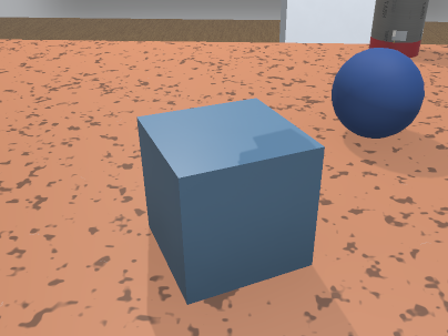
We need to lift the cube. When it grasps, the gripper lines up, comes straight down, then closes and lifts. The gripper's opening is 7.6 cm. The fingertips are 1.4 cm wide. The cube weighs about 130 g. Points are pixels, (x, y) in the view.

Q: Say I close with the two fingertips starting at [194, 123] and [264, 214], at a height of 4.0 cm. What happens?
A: It's held firmly, and lifts cleanly.
